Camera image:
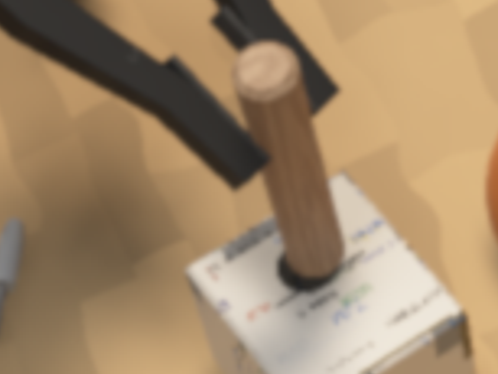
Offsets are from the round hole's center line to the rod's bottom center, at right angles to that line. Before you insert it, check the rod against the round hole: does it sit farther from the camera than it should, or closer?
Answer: Farther
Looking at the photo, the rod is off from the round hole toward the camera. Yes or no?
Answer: No
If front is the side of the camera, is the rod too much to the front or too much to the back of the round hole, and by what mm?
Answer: Too much to the back, 2.7 mm.
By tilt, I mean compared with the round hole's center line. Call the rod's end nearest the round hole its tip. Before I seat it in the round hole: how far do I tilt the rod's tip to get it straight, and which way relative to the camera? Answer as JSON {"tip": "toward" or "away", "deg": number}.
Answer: {"tip": "toward", "deg": 6}
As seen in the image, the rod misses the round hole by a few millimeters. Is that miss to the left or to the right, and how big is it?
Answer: To the right, 3.1 mm
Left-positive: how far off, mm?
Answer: -3.1 mm
